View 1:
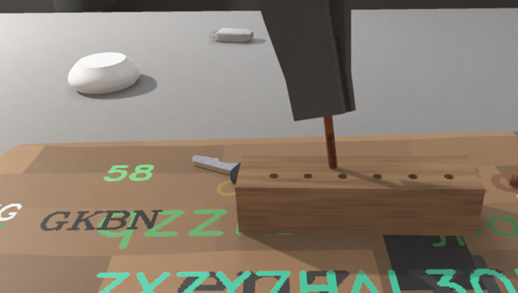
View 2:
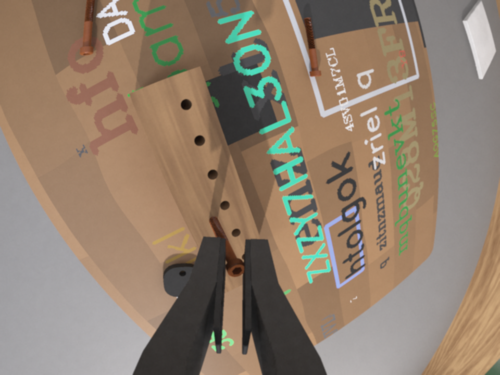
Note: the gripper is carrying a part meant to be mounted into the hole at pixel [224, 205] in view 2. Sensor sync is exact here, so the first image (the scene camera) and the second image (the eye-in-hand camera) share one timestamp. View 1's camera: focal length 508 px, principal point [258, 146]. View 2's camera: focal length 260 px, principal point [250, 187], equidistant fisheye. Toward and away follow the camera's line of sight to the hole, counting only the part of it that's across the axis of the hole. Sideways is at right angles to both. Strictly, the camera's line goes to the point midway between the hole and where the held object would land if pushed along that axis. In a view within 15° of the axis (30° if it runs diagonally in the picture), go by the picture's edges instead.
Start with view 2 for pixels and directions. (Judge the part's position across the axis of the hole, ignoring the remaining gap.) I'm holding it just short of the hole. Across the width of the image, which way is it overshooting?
To the left.
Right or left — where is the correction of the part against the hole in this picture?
Right
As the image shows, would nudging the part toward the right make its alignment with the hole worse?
No
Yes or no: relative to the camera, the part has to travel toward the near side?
Yes
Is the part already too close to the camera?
No
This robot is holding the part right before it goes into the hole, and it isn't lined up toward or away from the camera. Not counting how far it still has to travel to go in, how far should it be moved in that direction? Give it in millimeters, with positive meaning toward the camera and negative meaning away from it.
+3 mm
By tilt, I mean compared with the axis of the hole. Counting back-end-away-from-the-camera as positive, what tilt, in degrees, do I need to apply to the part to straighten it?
-6 degrees
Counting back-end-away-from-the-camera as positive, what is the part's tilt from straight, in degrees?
6 degrees
